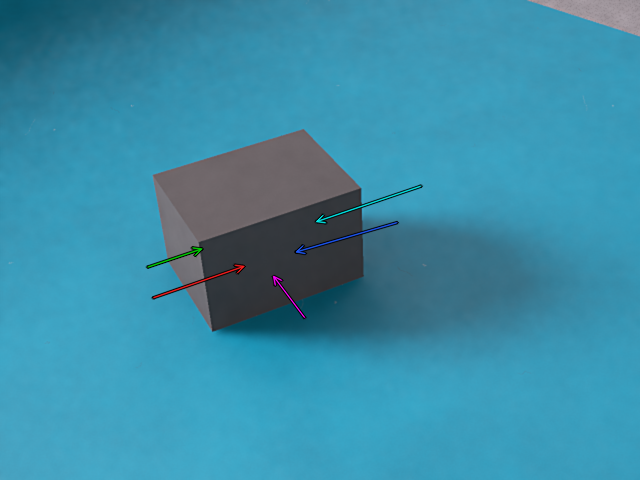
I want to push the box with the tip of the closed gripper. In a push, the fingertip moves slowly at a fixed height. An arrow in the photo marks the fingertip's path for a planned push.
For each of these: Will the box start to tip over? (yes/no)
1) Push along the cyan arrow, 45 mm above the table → no
